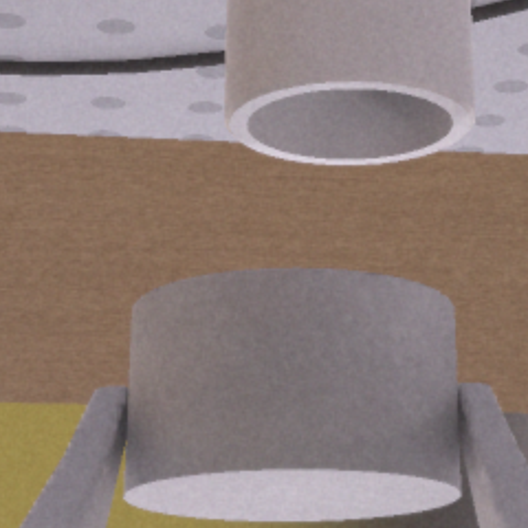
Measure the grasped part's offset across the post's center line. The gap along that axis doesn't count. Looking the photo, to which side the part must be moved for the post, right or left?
Right

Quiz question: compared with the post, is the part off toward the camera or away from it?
Toward it
